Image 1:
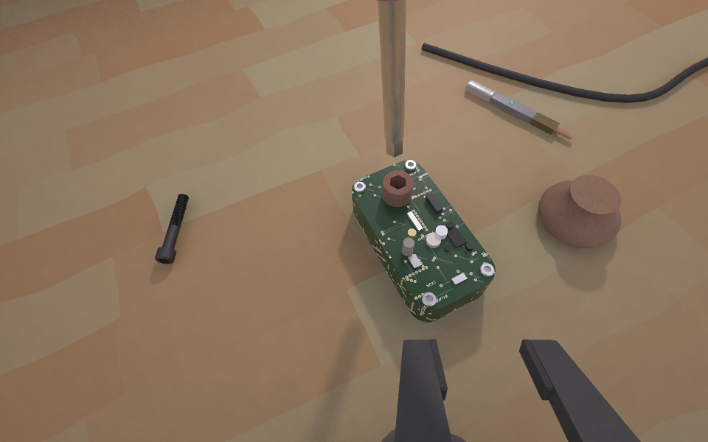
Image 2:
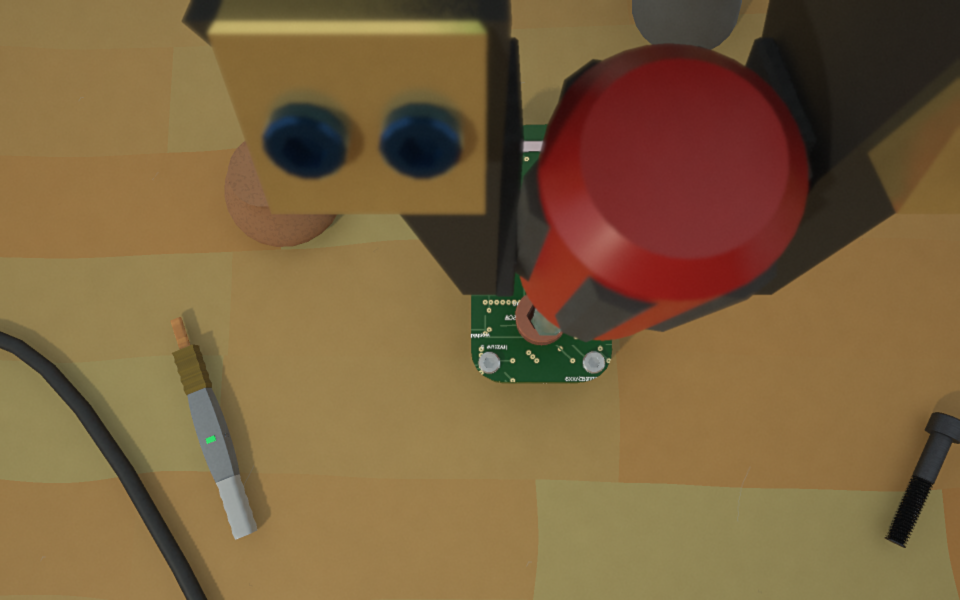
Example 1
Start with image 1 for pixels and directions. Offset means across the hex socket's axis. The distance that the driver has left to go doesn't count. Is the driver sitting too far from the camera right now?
Yes

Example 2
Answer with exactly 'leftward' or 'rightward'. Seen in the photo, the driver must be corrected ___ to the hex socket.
rightward

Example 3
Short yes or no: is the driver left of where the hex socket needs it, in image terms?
Yes

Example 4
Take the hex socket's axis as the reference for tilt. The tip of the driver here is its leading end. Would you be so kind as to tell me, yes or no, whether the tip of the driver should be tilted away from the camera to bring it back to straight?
No

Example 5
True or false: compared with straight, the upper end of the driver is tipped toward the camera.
True

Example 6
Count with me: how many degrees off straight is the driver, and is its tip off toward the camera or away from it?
2.2 degrees, away from the camera.

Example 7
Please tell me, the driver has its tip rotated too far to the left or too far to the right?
Too far to the right.

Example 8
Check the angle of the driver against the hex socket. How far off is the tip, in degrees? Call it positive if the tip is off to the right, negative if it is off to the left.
+3.1°
